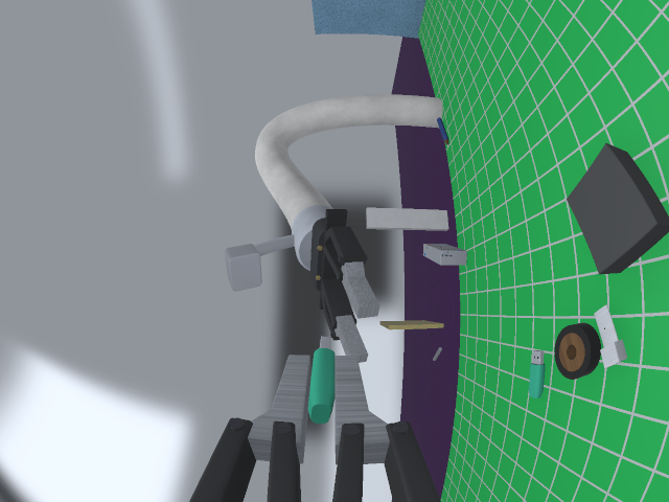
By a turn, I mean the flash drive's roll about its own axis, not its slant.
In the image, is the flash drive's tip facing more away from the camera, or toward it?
away
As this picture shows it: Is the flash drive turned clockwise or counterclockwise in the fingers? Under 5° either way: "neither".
clockwise
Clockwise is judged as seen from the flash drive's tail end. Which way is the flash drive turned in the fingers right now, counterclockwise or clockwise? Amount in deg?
8° clockwise
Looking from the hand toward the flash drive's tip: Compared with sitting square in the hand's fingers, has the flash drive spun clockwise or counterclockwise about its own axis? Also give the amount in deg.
8° clockwise
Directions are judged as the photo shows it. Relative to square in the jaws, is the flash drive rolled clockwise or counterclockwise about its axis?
clockwise
